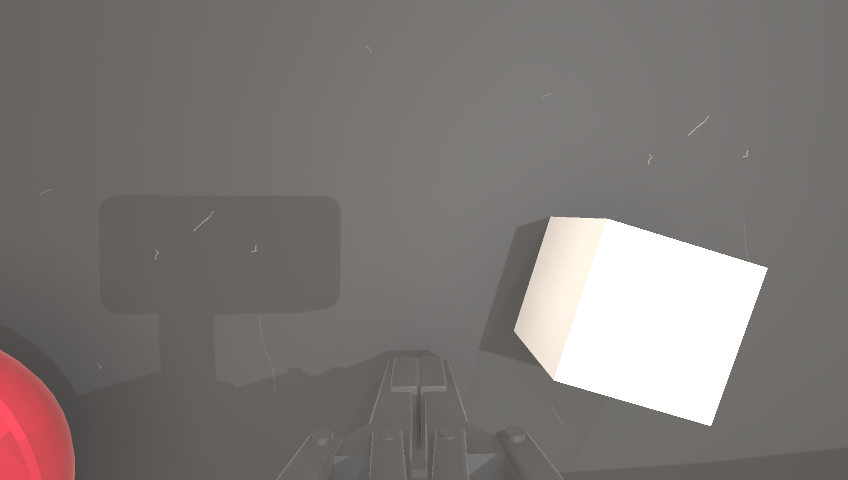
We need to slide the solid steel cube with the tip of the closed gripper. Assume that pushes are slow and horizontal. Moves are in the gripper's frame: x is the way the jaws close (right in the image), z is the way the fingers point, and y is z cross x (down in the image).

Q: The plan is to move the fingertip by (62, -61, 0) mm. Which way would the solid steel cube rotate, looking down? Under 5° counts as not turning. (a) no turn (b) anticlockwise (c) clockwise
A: c
